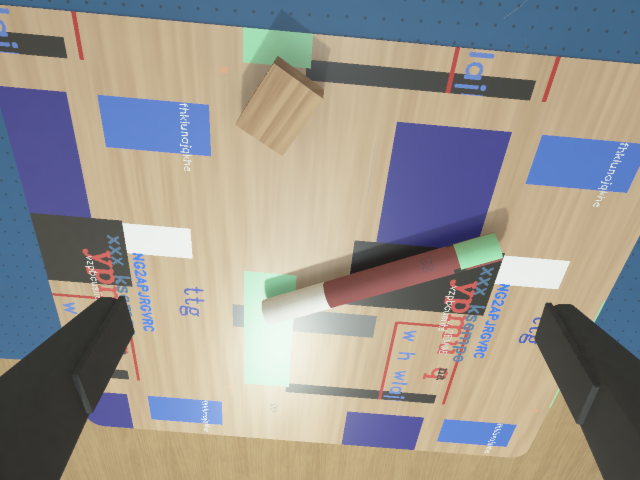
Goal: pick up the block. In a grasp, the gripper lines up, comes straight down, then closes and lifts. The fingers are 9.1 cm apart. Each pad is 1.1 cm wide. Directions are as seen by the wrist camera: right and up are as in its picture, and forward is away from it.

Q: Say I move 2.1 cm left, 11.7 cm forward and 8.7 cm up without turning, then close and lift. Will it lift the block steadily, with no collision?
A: Yes.

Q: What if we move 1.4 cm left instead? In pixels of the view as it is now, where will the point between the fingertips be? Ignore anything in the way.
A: (271, 317)

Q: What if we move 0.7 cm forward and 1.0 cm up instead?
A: (331, 272)

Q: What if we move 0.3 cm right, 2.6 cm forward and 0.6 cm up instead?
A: (341, 279)

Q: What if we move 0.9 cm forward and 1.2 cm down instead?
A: (331, 362)

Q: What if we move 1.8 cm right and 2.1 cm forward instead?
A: (396, 305)

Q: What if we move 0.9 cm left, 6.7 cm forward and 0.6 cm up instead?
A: (302, 270)

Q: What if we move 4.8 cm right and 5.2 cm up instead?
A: (546, 83)
